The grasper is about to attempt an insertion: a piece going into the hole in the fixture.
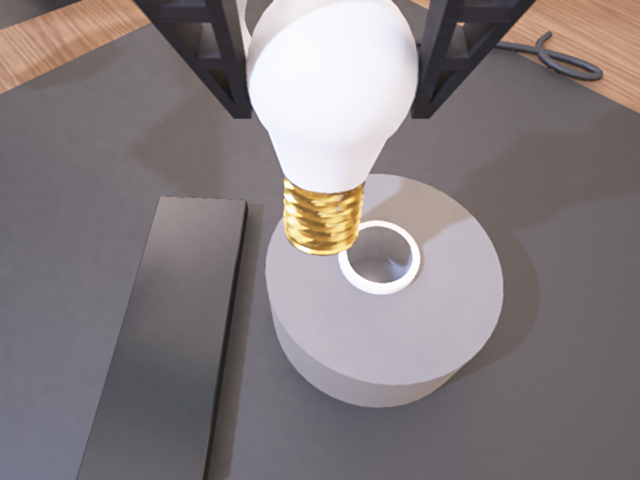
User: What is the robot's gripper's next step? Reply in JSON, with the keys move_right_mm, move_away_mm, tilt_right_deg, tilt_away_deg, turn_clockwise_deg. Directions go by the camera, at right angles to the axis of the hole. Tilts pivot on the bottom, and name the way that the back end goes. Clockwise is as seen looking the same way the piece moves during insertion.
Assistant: {"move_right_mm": 22.6, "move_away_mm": 8.0, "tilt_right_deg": 1, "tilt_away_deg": -17, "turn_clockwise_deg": 0}
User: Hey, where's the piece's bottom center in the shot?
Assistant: (320, 232)
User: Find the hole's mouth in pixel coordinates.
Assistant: (379, 253)
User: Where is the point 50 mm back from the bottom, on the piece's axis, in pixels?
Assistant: (330, 91)
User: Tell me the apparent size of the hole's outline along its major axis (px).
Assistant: 68 px
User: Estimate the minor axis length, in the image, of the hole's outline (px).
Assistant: 57 px
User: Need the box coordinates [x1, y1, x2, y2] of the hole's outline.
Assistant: [346, 225, 413, 283]
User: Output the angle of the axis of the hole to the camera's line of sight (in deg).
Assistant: 32°
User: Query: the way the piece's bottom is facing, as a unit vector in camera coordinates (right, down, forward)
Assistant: [-0.06, 0.75, 0.66]
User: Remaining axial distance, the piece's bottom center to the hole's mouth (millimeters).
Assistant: 20.5 mm
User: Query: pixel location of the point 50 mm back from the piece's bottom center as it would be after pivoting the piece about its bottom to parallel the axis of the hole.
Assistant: (325, 122)
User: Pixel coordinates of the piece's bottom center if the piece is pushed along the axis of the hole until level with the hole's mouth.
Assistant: (319, 261)
